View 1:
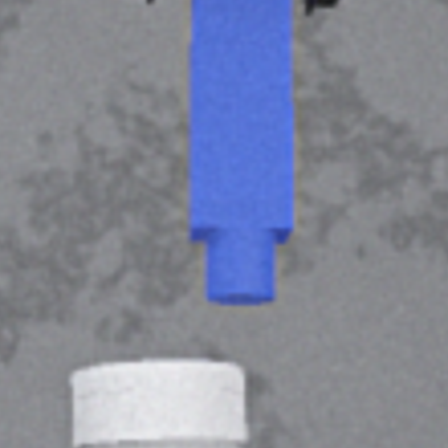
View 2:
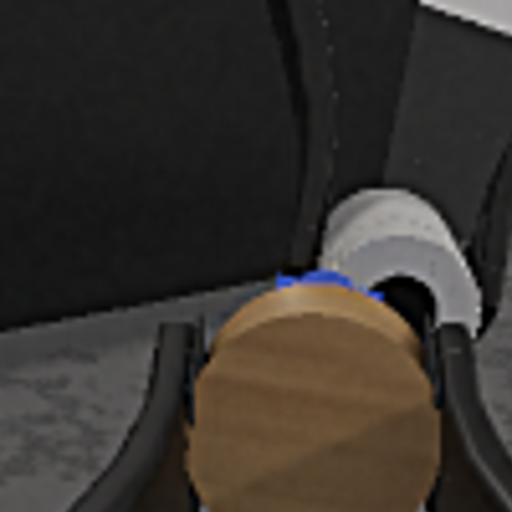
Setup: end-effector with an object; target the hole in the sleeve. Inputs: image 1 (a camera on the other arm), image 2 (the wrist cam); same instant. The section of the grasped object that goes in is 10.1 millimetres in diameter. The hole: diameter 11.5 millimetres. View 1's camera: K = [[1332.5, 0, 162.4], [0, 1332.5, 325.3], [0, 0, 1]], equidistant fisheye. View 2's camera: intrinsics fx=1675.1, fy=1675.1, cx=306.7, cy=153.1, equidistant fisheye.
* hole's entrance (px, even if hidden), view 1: (157, 371)
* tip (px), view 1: (240, 299)
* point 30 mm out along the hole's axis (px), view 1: (151, 167)
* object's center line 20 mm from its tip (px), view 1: (240, 164)
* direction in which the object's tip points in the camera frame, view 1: [-0.01, 0.99, -0.16]
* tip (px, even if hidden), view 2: (324, 303)
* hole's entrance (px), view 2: (400, 312)
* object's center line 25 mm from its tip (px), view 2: (320, 344)
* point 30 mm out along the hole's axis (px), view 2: (415, 363)
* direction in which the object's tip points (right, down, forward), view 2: [0.03, -0.12, 0.99]
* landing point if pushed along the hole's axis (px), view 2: (322, 289)
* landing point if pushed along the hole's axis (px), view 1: (243, 367)
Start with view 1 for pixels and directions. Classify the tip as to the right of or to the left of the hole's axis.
right
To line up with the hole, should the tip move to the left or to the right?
left
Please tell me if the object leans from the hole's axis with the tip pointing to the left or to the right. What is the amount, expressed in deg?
2 degrees left
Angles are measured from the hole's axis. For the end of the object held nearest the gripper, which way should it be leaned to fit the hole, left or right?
left
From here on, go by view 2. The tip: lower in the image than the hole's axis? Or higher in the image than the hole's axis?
higher
